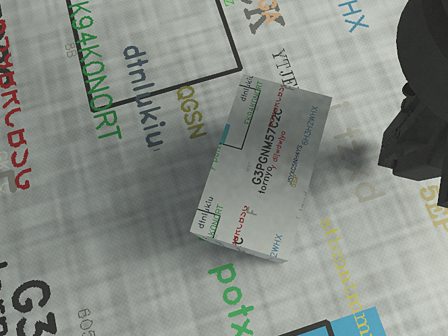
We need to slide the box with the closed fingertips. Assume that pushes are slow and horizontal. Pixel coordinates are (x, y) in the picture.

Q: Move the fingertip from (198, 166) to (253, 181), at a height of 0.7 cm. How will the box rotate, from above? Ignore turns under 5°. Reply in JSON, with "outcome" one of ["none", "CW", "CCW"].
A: {"outcome": "none"}
